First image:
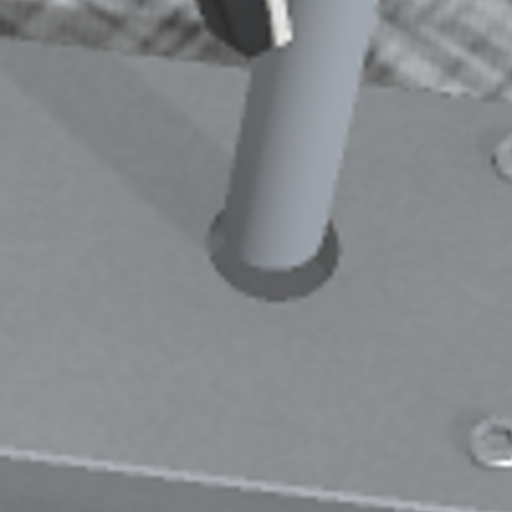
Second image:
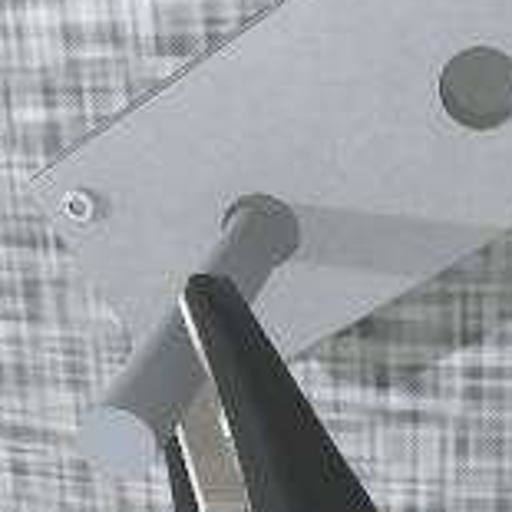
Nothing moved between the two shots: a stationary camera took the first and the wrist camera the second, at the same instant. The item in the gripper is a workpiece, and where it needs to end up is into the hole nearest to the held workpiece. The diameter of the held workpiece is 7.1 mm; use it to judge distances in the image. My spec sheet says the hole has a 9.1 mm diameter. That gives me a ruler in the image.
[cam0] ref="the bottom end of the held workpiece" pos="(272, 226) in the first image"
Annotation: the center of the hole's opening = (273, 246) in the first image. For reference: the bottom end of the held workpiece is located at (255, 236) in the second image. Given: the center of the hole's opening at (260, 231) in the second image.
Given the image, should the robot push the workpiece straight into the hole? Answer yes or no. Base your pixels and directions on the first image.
Yes. It's lined up and straight, so slide it straight in.
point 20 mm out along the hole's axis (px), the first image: (311, 70)
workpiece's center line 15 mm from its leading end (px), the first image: (301, 95)
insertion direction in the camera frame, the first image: [0.00, 0.44, 0.90]
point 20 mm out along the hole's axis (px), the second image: (211, 307)
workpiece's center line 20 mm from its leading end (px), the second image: (204, 315)
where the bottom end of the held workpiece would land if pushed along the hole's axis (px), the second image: (261, 227)
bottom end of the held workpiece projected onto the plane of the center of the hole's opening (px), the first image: (268, 248)
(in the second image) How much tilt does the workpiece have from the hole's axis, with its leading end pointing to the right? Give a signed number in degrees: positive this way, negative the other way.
0
